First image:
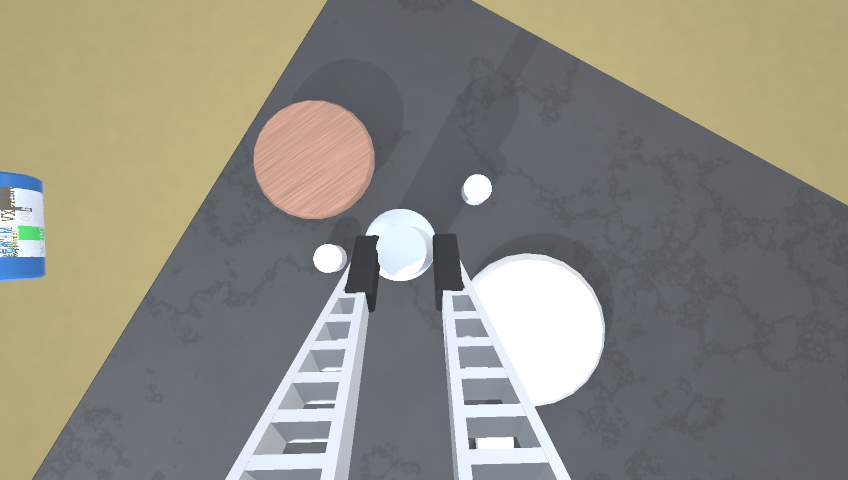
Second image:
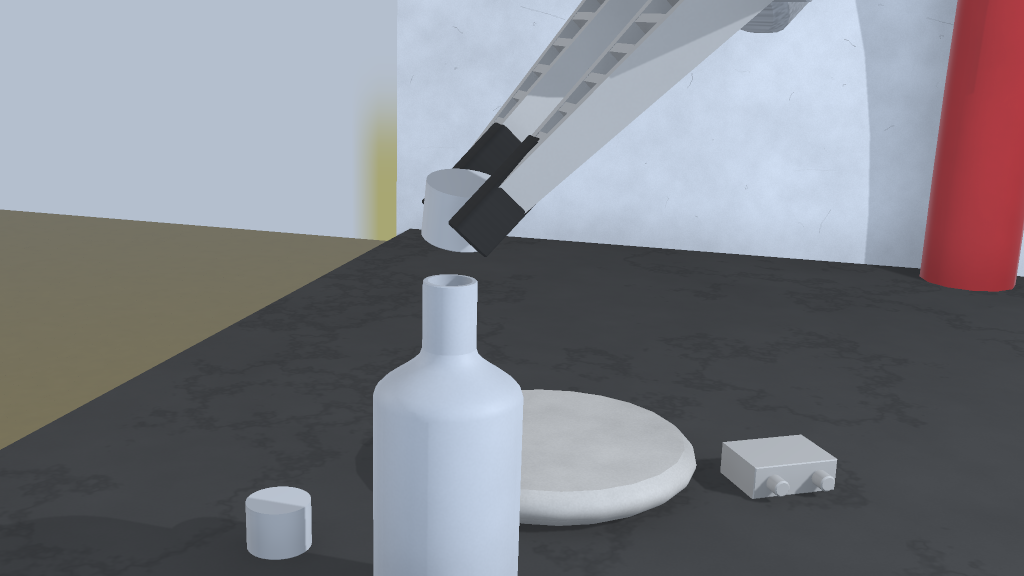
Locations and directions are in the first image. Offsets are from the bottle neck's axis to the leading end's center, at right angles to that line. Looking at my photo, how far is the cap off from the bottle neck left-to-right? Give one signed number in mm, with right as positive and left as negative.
+8 mm

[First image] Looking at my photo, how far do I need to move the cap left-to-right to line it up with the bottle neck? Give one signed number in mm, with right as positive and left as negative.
-8 mm

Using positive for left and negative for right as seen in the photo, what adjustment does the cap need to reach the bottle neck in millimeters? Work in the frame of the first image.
+8 mm

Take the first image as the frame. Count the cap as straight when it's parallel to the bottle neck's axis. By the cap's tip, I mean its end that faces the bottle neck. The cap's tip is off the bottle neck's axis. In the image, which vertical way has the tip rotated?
Up

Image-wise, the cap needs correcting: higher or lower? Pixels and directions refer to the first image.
Higher

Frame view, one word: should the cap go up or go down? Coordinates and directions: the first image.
up

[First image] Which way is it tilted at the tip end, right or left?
right
